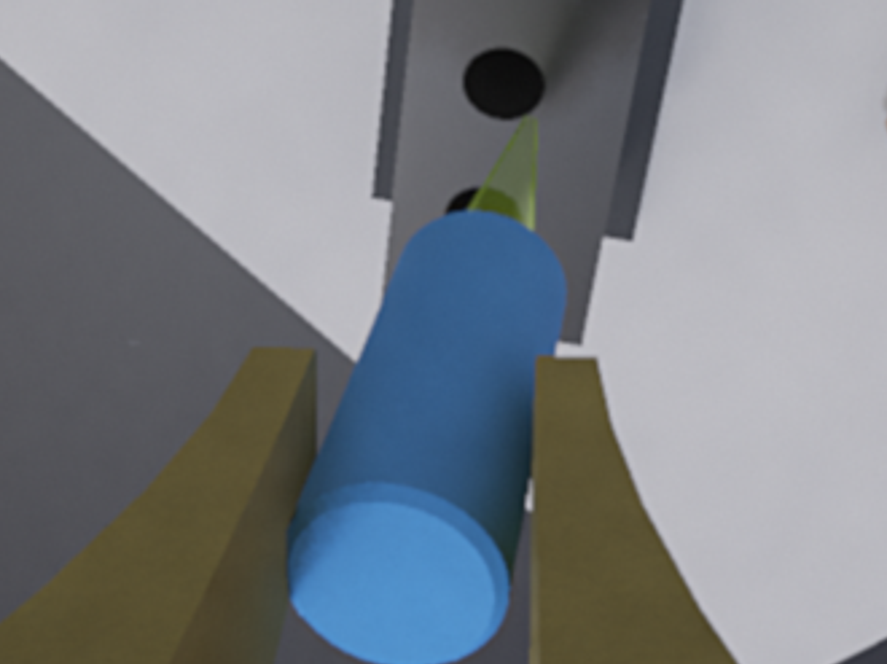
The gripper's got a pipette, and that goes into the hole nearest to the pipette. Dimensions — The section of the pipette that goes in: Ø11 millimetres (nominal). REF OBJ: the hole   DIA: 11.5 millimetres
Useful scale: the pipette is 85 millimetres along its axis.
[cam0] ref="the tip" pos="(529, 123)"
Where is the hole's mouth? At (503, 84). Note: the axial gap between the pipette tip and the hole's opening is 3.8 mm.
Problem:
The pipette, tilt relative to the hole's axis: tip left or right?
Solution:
right

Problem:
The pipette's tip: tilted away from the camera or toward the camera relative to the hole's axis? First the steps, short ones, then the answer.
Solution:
If it were straight, the pipette would be seen about 31° from end-on
It's seen about 27° from end-on
Its rear end leans 31 - 27 = 4° toward the camera, so its tip points away from the camera
So: away

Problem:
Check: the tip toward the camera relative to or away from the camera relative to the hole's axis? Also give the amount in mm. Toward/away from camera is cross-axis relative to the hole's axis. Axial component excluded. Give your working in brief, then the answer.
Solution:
Tip at (529, 123), hole at (503, 84)
Gap along the axis ≈ 3.8 mm
Pushed straight in, it lands at (532, 109)
Its miss has a component of 19.1 px away from the camera
Scale that way ≈ 6.29 px/mm
Offset = 19.1 / 6.29 = 3.0 mm
So: away, 3.0 mm

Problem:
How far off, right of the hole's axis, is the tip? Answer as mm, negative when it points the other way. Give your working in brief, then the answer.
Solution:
Tip at (529, 123), hole at (503, 84)
Gap along the axis ≈ 3.8 mm
Pushed straight in, it lands at (532, 109)
Its miss has a component of 32.9 px right
Scale that way ≈ 7.25 px/mm
Offset = 32.9 / 7.25 = 4.5 mm
So: 4.5
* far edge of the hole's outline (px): (497, 119)
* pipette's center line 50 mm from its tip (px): (466, 335)
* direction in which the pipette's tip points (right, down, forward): [0.14, -0.37, 0.92]
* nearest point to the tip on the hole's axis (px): (500, 98)
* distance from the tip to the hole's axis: 5.5 mm
